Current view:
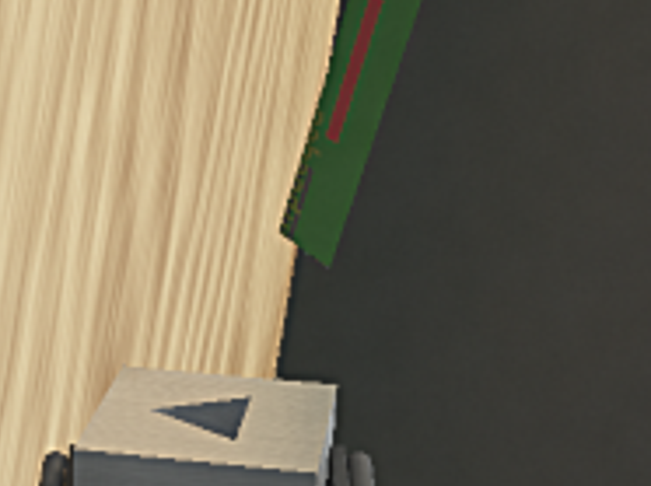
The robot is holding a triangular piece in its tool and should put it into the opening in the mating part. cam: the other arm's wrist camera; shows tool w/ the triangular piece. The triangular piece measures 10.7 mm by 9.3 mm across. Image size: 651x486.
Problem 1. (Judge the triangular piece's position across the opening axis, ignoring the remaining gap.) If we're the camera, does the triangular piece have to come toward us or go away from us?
toward us

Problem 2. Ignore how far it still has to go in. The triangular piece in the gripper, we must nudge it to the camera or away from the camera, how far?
To the camera, 63.8 mm.

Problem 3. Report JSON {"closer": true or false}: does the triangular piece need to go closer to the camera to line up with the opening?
{"closer": true}

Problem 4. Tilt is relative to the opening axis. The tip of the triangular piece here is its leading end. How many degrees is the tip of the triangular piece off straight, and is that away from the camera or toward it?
16°, away from the camera

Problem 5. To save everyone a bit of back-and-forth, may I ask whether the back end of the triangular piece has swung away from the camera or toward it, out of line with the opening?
Toward

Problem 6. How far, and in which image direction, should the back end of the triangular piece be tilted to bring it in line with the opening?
12° to the left

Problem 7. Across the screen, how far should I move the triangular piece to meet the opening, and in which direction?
12.6 mm to the left

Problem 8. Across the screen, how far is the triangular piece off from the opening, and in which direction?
12.6 mm to the right
